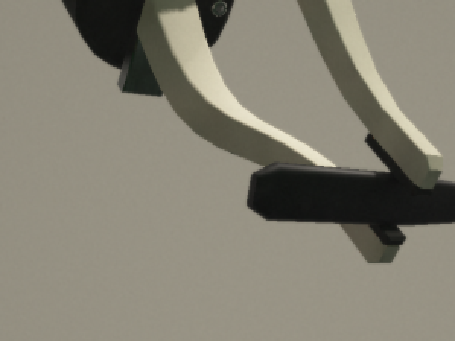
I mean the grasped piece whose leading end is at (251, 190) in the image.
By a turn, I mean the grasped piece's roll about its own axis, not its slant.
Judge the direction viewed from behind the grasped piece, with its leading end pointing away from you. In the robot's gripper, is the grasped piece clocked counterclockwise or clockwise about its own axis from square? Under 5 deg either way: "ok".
clockwise
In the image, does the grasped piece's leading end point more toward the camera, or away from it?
toward
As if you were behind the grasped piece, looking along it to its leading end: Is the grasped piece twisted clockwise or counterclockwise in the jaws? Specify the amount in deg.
clockwise, 22 deg
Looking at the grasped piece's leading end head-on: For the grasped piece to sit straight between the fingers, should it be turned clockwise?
yes
